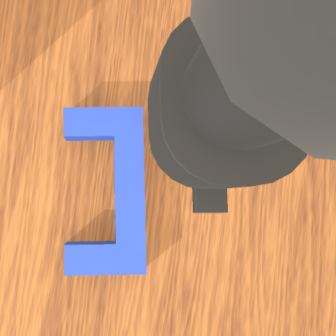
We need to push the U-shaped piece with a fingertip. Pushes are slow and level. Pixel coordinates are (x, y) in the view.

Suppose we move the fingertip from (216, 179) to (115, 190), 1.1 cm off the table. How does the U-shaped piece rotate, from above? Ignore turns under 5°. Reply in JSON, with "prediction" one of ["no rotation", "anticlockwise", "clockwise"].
{"prediction": "no rotation"}
